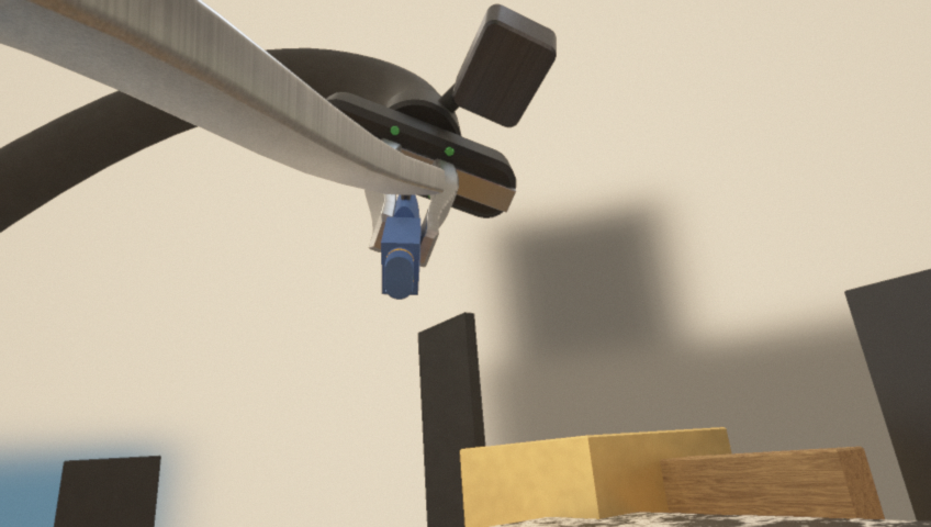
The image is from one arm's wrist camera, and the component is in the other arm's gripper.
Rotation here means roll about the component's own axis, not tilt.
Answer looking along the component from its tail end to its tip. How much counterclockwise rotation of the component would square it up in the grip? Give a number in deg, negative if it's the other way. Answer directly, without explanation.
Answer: 19
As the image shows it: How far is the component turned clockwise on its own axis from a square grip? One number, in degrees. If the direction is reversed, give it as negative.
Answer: -19
